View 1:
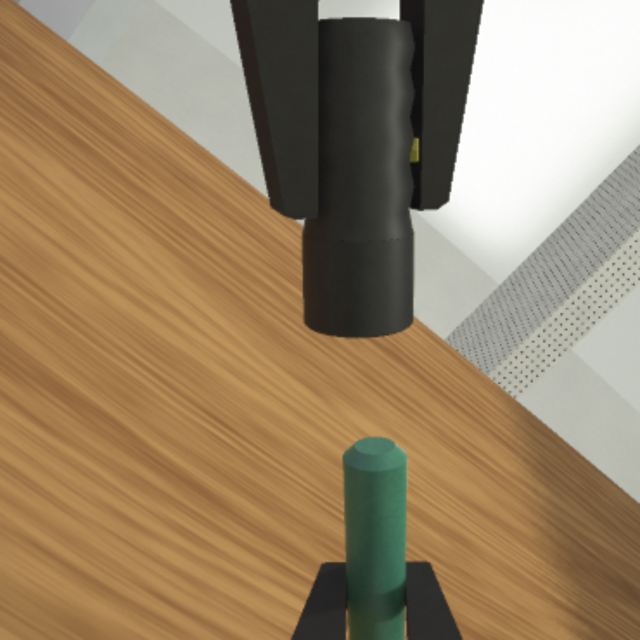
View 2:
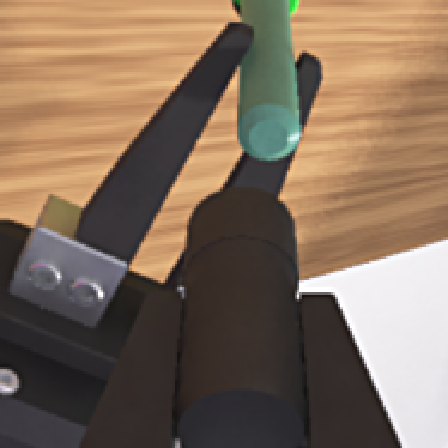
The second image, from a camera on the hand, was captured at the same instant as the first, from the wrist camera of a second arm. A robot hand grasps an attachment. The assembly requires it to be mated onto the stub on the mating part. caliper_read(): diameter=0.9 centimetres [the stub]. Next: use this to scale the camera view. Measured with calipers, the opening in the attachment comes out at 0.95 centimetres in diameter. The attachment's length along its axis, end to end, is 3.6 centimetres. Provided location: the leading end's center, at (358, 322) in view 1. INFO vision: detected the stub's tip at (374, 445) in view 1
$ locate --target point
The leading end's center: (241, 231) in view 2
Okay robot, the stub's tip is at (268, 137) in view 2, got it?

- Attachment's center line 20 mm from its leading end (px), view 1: (357, 159)
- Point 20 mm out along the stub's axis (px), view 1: (373, 304)
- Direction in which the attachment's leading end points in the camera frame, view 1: [0.00, 0.95, 0.33]
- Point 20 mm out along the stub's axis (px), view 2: (270, 215)
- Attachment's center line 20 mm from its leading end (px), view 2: (241, 331)
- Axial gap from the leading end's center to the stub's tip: 19.0 mm
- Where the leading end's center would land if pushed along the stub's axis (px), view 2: (242, 156)
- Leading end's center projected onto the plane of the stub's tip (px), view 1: (360, 459)

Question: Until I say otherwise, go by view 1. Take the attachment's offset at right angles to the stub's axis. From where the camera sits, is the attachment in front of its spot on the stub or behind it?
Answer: in front

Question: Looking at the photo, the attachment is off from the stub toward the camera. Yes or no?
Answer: Yes

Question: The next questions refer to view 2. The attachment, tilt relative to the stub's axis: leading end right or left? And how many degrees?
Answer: Left, 1°
